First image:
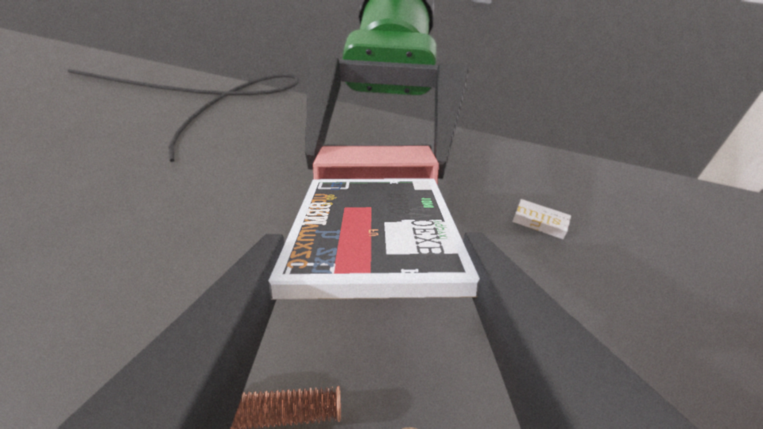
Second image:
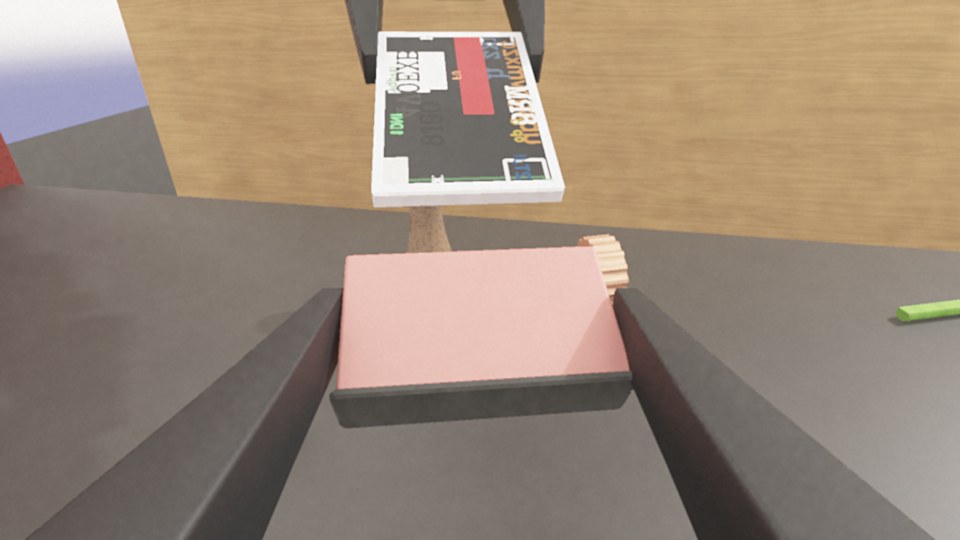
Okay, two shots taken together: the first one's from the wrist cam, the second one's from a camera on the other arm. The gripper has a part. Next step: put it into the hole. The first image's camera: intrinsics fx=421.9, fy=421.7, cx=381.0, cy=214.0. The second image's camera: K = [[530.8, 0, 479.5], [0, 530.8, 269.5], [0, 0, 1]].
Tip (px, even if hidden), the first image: [373, 184]
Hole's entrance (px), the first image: [376, 176]
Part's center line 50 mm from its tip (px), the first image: [374, 216]
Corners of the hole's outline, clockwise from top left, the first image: [318, 167], [433, 166], [432, 184], [319, 185]
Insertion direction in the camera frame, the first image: [-0.02, -0.37, 0.93]
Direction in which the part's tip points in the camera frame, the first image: [-0.02, -0.37, 0.93]
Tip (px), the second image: [469, 198]
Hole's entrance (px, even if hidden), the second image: [472, 267]
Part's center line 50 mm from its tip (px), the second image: [459, 116]
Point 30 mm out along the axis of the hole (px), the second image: [465, 205]
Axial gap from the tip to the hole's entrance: 29.7 mm
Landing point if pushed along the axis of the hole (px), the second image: [477, 261]
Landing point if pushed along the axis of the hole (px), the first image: [373, 170]

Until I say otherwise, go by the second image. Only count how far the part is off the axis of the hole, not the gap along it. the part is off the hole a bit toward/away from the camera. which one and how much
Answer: toward, 3.4 mm

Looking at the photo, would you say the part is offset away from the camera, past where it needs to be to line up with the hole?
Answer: No

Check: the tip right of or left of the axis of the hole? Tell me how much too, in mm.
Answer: Right, 1.9 mm

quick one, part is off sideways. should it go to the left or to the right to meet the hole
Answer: to the left

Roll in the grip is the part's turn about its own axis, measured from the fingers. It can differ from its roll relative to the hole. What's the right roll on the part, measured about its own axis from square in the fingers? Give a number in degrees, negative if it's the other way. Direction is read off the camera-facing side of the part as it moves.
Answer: 0

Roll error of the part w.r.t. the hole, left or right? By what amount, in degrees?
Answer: 0°

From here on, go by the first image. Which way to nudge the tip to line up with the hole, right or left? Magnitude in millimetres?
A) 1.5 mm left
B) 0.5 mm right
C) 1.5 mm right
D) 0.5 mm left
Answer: C

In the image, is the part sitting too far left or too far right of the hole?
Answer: Left
